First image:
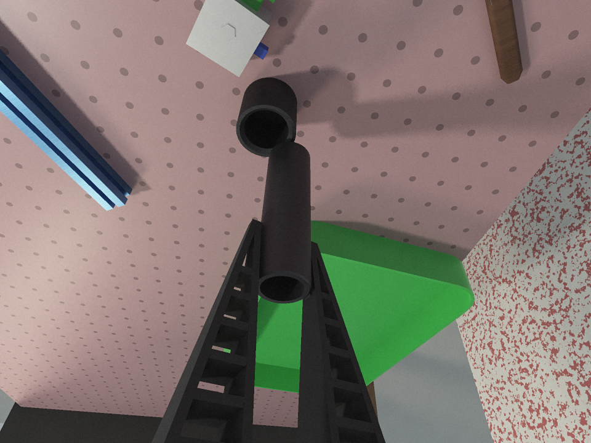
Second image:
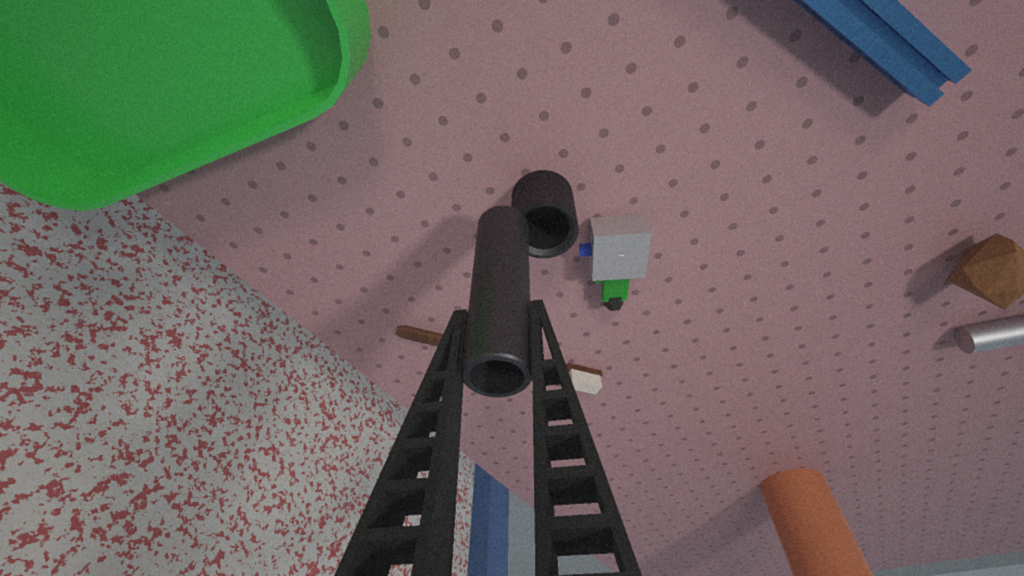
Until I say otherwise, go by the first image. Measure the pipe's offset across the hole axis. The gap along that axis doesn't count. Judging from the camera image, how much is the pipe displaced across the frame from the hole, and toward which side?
13 mm toward the right
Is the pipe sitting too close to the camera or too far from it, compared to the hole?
Too far
